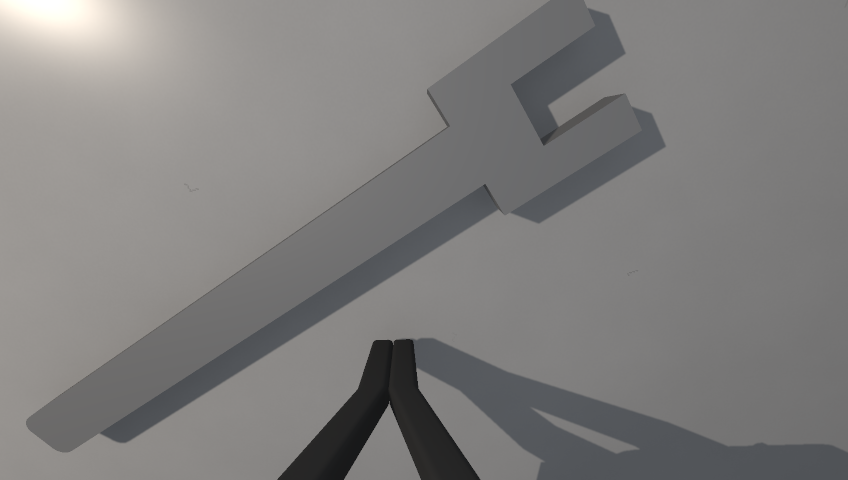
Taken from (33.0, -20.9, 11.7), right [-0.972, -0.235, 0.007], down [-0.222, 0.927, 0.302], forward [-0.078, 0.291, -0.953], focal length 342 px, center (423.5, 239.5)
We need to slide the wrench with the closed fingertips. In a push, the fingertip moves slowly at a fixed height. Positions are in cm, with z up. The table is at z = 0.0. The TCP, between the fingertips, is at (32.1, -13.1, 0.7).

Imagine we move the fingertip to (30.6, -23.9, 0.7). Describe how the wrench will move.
It slides, and turns counterclockwise by about 15° (seen from above).
